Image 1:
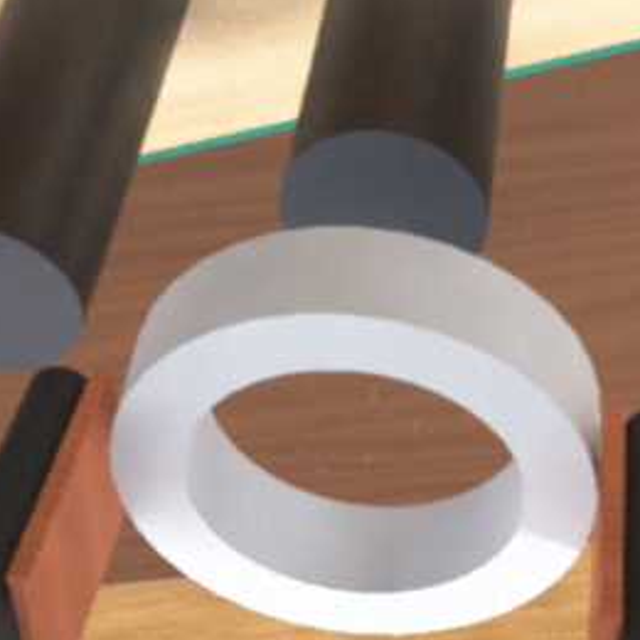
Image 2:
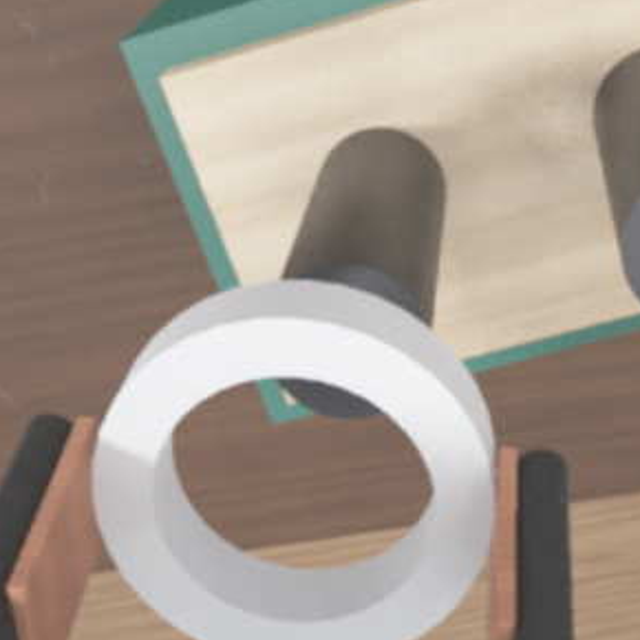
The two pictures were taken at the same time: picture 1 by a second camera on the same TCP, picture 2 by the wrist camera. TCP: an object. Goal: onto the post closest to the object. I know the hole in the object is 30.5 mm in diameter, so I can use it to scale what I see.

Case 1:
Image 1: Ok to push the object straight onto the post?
Yes. It's lined up and straight, so push it straight on.
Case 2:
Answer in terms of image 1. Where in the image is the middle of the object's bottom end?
[369, 401]
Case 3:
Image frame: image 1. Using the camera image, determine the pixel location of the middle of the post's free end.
[383, 215]
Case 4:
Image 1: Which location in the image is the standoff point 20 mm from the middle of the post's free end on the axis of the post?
[360, 349]
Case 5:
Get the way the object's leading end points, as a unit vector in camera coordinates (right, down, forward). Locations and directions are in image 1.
[0.04, -0.74, 0.67]
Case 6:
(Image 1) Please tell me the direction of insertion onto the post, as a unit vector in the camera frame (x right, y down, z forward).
[0.04, -0.74, 0.67]
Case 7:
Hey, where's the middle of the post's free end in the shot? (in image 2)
[346, 344]
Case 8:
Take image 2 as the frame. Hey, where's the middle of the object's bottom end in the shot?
[306, 457]
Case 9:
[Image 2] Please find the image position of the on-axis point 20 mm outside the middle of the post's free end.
[330, 413]
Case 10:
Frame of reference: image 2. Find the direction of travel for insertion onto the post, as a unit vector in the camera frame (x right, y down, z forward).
[0.02, -0.49, 0.87]
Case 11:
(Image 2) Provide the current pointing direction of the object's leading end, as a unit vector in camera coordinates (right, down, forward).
[0.02, -0.49, 0.87]
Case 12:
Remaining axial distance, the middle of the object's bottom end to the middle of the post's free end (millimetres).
28.3 mm
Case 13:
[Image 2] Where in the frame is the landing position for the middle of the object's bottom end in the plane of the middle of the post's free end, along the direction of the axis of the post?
[331, 354]
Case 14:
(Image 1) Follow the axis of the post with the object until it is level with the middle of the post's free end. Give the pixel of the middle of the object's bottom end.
[401, 205]
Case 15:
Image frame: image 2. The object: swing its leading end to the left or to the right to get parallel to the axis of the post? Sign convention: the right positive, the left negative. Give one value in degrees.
0
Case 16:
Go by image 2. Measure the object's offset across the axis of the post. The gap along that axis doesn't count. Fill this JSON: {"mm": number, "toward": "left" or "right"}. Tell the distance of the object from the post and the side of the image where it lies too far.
{"mm": 1.5, "toward": "left"}
